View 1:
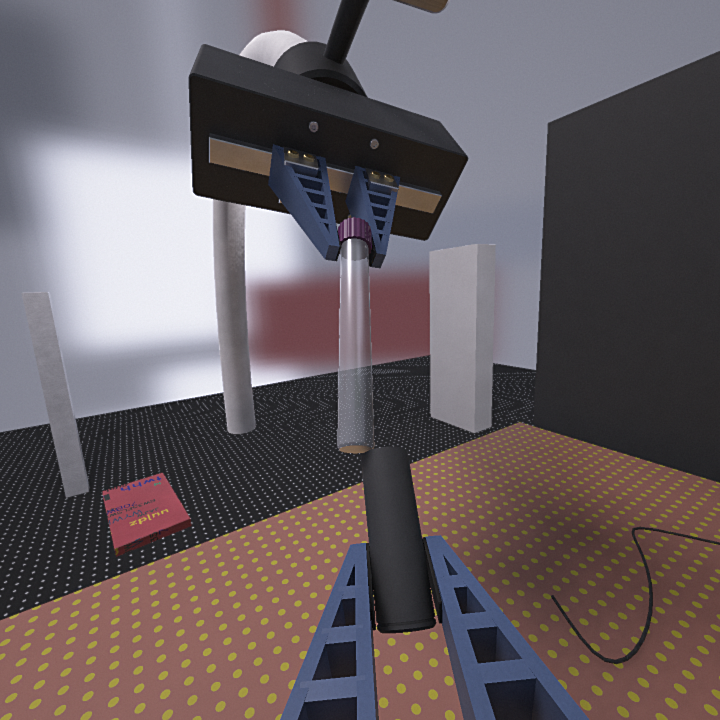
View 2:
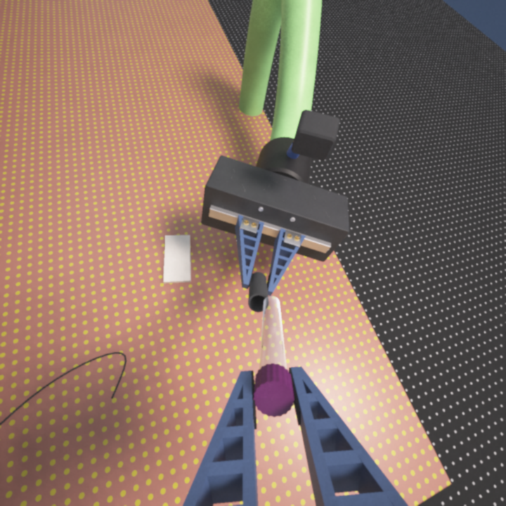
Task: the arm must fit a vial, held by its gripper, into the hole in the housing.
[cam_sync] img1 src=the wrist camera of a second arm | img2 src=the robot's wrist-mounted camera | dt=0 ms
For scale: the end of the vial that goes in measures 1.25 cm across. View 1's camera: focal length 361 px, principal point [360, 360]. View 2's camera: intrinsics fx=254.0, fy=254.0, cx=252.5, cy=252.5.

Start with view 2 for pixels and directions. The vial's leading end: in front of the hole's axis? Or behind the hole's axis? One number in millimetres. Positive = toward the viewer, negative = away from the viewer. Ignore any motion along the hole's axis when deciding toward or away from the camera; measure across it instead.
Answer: 0.0
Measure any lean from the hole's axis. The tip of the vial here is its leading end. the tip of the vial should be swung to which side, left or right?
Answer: left
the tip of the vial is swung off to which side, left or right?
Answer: right
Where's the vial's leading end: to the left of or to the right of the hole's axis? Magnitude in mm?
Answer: 10.2 mm right
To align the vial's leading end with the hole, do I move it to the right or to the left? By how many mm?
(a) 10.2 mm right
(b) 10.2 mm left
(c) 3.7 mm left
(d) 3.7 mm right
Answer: b
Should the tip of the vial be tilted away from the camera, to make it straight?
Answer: No
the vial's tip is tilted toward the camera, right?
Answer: no
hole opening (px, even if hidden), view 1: [384, 454]
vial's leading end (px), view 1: [355, 449]
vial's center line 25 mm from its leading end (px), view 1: [355, 381]
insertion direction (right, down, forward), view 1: [0.09, 0.84, -0.54]
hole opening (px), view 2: [258, 303]
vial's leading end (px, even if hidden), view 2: [271, 303]
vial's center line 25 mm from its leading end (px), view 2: [271, 316]
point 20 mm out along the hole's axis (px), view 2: [258, 316]
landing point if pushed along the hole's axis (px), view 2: [271, 302]
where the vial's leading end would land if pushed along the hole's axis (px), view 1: [356, 454]
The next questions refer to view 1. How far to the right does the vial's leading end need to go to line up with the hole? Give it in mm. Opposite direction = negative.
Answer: 9.4
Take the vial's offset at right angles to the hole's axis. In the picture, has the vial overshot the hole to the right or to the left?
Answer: It has overshot to the left.
